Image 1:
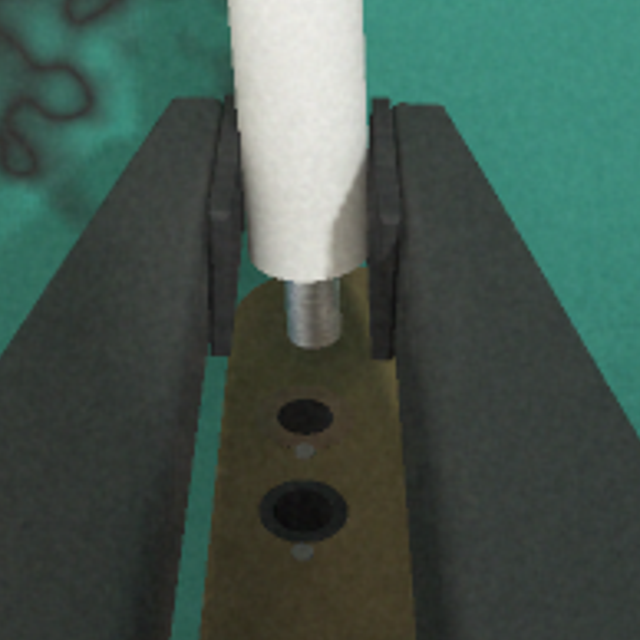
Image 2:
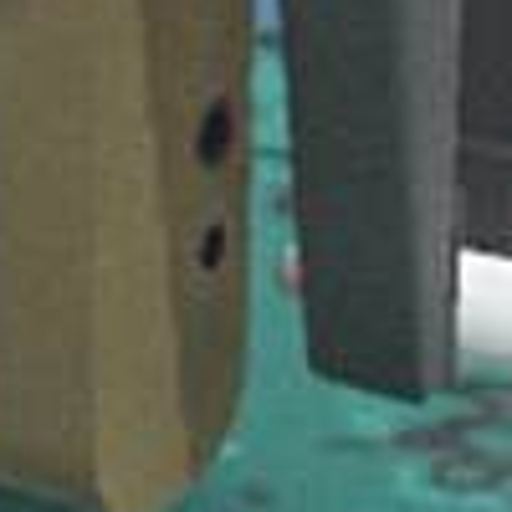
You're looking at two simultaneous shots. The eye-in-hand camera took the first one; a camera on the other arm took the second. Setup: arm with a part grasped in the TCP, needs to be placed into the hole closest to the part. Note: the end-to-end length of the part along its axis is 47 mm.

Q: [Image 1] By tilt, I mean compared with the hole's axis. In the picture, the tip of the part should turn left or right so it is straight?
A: left

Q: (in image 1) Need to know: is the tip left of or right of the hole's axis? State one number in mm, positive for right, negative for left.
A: 1

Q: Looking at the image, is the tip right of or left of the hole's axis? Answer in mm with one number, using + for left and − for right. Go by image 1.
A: -1

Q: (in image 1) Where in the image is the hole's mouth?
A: [305, 416]

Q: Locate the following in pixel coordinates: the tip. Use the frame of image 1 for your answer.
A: [314, 338]

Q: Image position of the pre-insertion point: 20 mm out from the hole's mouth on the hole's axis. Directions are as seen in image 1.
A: [309, 255]

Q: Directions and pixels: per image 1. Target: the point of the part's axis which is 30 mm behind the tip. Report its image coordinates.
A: [299, 73]

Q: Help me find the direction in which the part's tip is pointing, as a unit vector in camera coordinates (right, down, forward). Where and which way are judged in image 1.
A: [0.04, 0.90, 0.43]

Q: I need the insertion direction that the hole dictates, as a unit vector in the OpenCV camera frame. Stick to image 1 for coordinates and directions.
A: [-0.03, 0.90, 0.43]

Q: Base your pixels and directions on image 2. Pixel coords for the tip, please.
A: [283, 270]

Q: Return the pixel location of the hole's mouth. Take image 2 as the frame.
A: [213, 247]

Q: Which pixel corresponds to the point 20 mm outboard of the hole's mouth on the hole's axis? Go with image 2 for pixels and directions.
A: [365, 285]

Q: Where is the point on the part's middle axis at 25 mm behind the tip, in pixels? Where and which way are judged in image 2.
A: [489, 313]

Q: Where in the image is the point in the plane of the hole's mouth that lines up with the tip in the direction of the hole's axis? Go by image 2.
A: [209, 252]

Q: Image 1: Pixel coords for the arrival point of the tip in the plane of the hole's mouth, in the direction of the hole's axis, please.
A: [312, 414]

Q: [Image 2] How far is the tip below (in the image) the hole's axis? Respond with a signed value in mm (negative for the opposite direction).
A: 1

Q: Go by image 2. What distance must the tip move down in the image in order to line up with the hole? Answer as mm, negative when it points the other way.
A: -1
